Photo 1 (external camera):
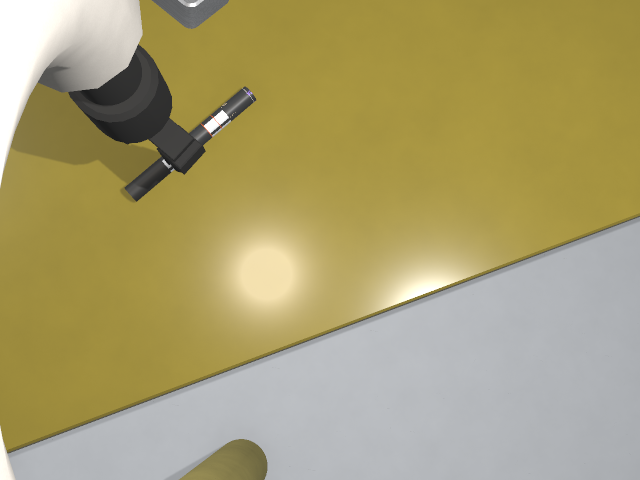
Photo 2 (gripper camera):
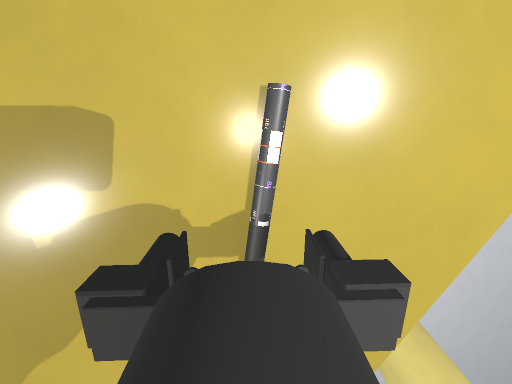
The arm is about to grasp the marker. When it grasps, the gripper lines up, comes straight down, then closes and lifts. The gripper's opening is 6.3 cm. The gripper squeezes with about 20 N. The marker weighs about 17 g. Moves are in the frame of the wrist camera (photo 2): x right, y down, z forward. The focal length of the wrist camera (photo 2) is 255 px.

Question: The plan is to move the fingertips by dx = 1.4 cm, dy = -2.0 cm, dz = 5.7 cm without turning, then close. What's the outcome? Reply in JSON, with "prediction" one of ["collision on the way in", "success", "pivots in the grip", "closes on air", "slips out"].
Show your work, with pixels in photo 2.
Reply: Open fingertips: [226, 207] and [307, 206]
Their height above the table: 0.8 cm
Way in: clear.
The fingers overlap it by 0.8 cm from their tips.
Width at the pads: 1.7 cm
Once gripped, the pads press on it about 5° from head-on.
Weight: about 17 g
Center of mass: [265, 185], 1.9 cm horizontally from the middle of where it's gripped
The pads can hold that.
Answer: {"prediction": "success"}
